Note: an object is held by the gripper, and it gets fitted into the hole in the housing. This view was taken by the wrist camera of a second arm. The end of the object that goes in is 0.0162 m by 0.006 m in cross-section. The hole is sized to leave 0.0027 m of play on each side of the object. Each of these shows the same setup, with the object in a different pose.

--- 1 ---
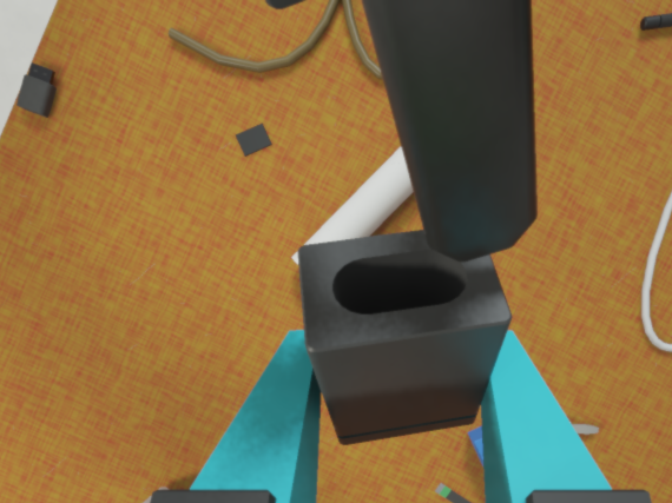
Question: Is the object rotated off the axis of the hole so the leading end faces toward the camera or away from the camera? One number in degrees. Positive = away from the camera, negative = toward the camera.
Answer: -5
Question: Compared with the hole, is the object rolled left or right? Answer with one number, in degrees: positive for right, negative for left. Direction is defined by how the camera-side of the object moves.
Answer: 0
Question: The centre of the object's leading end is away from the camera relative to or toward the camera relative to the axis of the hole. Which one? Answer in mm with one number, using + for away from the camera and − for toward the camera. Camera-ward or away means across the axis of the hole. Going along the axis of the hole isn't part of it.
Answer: 3.3
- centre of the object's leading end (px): [484, 247]
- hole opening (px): [400, 280]
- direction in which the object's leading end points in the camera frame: [0.25, 0.58, 0.78]

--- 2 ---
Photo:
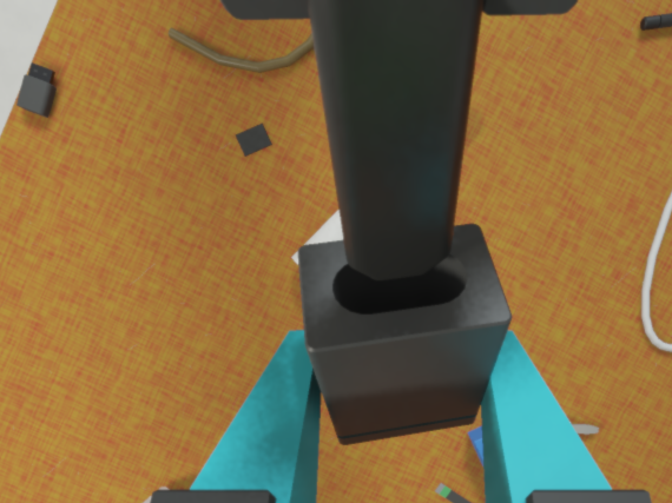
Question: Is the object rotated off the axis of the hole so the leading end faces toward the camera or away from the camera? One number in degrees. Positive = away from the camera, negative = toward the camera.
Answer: 0
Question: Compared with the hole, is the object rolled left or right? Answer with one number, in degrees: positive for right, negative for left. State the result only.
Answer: 0
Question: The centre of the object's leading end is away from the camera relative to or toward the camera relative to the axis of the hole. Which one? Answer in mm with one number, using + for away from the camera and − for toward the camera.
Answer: 1.8
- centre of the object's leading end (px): [399, 269]
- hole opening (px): [400, 280]
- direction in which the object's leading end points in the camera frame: [0.00, 0.50, 0.86]

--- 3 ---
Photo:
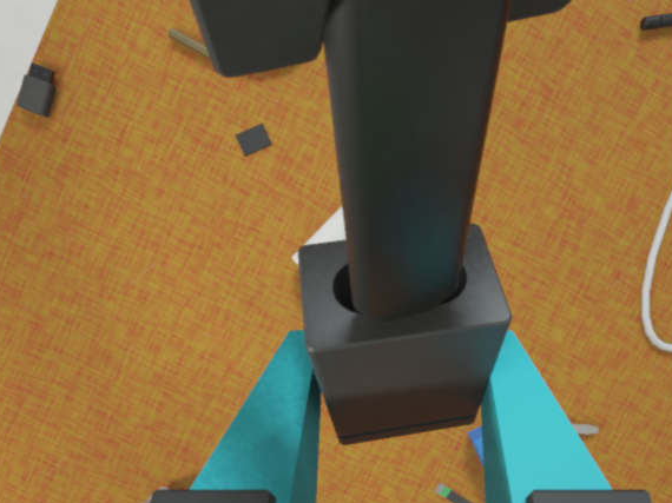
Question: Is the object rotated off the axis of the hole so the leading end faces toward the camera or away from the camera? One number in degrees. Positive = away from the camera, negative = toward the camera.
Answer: -2
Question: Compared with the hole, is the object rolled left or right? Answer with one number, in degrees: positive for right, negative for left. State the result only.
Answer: 11
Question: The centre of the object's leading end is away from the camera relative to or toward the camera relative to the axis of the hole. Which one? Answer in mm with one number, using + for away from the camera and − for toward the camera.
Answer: -5.5
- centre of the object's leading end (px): [405, 307]
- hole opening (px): [400, 280]
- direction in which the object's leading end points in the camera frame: [-0.02, 0.53, 0.85]

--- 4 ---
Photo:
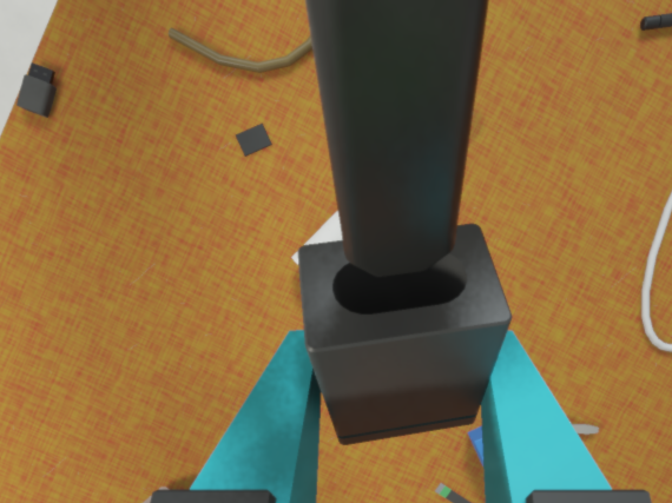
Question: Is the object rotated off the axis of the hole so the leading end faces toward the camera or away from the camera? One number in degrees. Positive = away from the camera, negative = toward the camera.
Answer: 0
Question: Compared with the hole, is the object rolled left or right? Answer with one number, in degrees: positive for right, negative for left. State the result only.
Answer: 0
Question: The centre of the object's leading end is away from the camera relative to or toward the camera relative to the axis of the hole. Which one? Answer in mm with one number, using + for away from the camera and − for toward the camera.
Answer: 0.0
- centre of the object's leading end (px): [400, 264]
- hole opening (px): [400, 280]
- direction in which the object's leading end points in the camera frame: [0.00, 0.50, 0.87]

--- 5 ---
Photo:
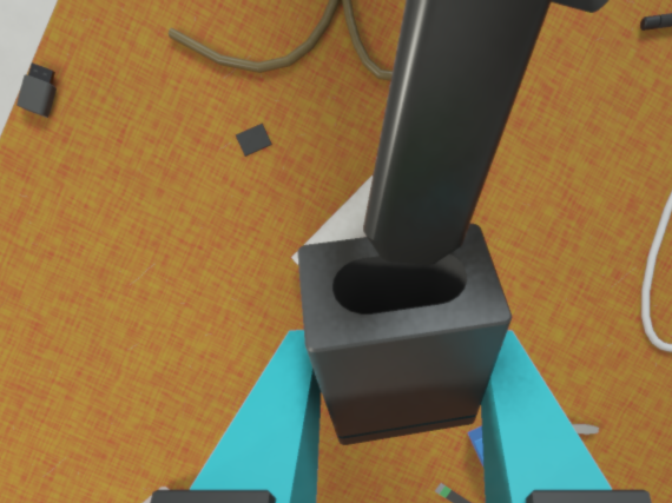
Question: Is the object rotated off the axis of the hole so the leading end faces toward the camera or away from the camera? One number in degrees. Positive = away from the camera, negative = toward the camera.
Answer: -15
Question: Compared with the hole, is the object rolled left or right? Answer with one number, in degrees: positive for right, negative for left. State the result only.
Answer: 0
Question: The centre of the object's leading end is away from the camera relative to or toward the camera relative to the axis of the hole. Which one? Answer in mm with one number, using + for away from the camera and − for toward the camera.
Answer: 3.7
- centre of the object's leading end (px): [408, 256]
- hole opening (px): [400, 280]
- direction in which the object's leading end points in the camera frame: [-0.22, 0.69, 0.69]

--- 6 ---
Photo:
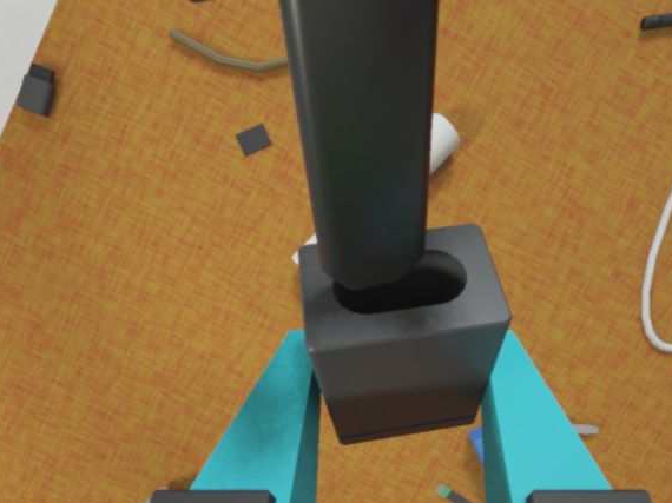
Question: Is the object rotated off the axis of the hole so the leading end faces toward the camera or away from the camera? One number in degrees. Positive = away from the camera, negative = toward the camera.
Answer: -10
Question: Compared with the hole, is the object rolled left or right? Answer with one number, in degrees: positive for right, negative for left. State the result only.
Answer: 10
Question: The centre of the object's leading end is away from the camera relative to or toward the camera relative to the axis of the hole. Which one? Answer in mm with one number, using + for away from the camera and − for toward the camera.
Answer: -0.4
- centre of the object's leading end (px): [374, 278]
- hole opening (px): [400, 280]
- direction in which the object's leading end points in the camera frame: [-0.01, 0.65, 0.76]

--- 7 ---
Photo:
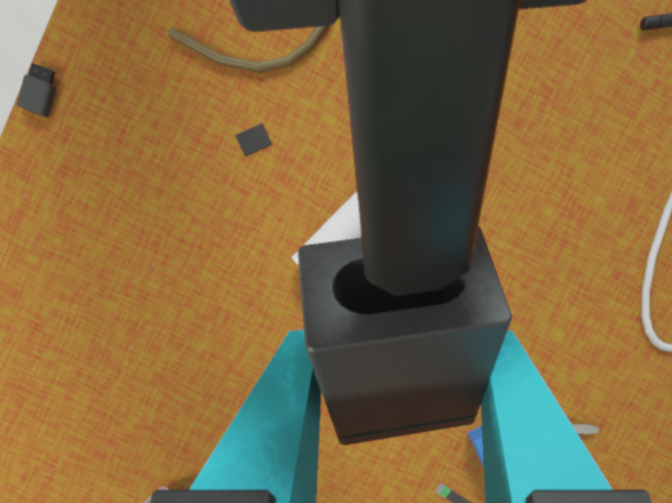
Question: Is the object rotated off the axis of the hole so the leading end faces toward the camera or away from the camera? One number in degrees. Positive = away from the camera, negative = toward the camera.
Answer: -2
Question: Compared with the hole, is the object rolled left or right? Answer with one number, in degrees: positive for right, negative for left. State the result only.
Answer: 0
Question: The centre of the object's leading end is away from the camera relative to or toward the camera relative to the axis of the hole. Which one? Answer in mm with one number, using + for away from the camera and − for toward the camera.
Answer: -1.2
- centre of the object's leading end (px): [417, 283]
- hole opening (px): [400, 280]
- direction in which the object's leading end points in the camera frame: [0.00, 0.53, 0.85]

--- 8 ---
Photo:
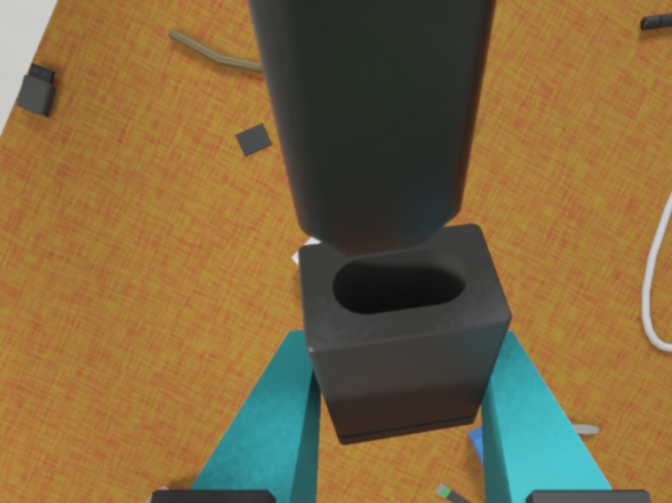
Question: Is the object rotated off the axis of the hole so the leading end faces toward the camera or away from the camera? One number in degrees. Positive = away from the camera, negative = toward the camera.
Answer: 0
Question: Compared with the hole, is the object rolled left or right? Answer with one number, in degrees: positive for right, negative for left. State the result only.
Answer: 3
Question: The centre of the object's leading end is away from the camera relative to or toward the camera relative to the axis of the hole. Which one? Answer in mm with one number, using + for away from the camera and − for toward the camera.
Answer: -12.5
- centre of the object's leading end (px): [381, 238]
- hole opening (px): [400, 280]
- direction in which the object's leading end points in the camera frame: [-0.02, 0.50, 0.86]
